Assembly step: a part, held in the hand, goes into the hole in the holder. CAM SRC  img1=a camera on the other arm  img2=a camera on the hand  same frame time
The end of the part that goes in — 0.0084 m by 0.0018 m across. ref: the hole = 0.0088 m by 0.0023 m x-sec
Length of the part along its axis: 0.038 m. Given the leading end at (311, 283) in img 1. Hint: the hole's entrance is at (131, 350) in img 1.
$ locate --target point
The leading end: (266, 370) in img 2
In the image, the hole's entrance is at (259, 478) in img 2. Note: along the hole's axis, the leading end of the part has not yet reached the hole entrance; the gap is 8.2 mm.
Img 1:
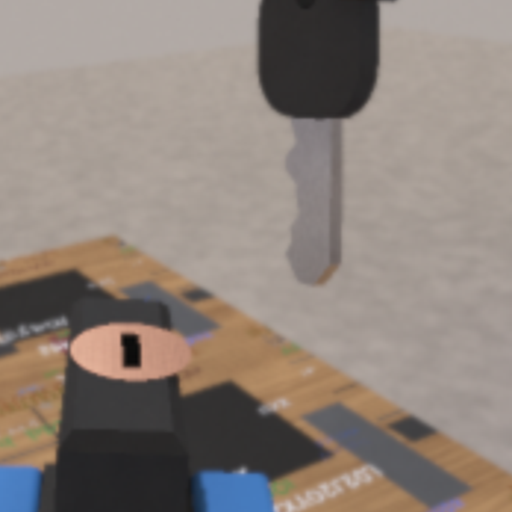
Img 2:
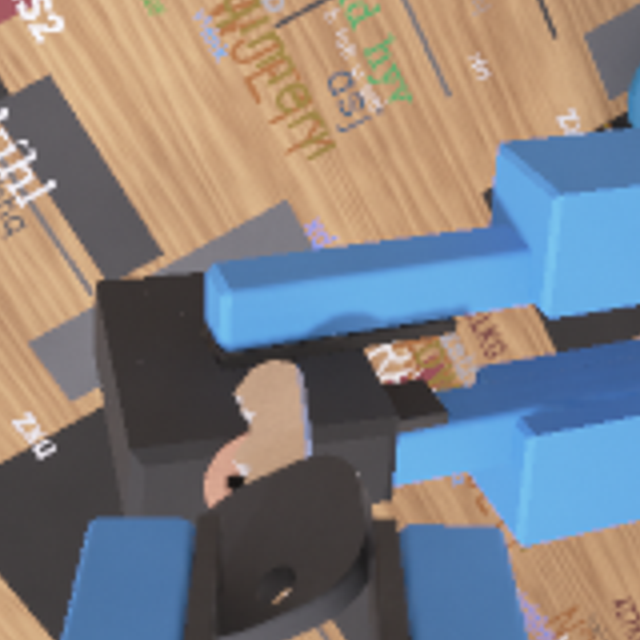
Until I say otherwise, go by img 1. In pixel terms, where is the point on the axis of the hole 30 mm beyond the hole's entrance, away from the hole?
(142, 100)
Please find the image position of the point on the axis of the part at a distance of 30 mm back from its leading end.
(314, 32)
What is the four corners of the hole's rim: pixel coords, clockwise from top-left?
(121, 333), (139, 334), (141, 368), (121, 368)
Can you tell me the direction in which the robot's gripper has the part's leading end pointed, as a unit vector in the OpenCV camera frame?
[-0.02, 1.00, -0.04]
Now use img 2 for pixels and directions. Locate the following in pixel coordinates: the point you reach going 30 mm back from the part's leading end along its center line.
(279, 558)
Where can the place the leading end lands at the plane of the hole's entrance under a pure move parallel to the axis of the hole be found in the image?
(250, 332)
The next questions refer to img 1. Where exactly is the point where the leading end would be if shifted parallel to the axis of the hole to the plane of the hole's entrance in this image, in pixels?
(306, 348)
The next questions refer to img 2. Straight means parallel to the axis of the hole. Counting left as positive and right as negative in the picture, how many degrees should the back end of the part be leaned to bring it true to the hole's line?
-10°
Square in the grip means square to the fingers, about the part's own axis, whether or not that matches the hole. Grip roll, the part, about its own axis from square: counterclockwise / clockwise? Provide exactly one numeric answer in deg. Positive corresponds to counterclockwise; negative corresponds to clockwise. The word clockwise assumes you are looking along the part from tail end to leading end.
28
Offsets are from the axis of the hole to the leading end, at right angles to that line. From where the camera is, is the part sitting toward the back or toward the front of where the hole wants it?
front
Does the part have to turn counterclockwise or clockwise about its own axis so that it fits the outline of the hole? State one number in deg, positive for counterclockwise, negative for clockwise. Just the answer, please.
-28
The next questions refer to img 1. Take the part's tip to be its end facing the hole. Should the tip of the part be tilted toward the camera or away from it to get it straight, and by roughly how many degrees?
Away from the camera, 10°
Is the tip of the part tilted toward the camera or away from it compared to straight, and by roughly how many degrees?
Toward the camera, 10°
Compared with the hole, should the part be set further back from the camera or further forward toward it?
Further forward
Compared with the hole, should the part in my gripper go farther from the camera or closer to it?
It should go closer to the camera.
